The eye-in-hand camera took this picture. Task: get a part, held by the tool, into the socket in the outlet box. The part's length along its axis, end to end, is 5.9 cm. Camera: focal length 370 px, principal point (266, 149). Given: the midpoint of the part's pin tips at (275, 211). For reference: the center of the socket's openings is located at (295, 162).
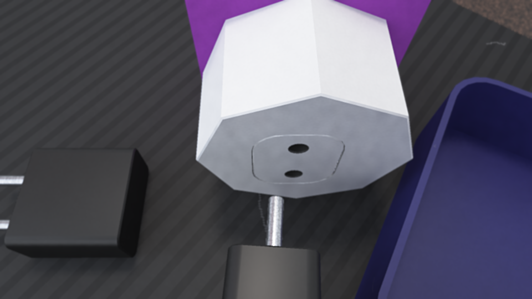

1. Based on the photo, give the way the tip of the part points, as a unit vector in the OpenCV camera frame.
[0.06, -0.83, 0.55]
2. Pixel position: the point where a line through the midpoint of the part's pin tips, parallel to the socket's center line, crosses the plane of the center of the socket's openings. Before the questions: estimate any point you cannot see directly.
(273, 163)
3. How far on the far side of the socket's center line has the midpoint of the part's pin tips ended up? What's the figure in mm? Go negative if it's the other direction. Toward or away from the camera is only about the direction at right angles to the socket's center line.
0.2
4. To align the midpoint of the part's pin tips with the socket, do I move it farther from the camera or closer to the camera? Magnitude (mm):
Closer, 0.2 mm
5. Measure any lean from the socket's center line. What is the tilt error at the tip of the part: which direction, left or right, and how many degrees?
Right, 4°
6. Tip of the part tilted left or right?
Right
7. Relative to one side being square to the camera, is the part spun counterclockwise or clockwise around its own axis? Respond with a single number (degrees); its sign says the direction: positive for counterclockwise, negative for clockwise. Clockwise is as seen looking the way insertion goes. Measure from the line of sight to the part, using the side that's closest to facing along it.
-1
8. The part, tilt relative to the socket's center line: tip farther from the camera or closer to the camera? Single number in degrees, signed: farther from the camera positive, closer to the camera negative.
6
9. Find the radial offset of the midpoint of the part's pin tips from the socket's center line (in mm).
7.4 mm
